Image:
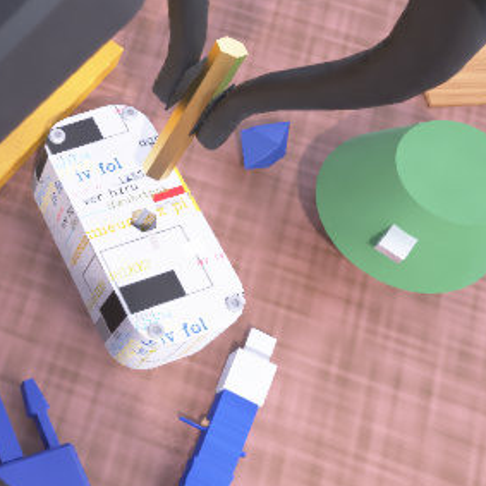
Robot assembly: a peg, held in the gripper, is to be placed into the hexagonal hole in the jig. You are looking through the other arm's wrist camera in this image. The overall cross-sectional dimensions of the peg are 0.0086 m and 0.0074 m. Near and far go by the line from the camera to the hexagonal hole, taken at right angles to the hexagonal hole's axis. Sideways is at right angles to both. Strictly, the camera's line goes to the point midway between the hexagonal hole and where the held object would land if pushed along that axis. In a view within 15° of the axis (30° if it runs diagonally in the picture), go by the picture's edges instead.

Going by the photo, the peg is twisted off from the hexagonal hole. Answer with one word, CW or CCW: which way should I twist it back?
CW
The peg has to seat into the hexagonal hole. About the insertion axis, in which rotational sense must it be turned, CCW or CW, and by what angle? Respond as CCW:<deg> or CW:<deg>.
CW:12
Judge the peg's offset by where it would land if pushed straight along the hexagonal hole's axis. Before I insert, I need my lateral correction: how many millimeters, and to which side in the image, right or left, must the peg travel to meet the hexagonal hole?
5 mm, right
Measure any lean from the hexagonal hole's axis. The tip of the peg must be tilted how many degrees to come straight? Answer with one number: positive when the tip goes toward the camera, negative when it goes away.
-18°
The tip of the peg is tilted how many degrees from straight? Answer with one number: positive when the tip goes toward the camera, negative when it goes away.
+18°
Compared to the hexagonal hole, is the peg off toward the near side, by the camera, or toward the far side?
Toward the far side, 7 mm.
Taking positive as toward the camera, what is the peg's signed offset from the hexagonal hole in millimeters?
-7 mm
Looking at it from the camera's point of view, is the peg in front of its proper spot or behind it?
behind
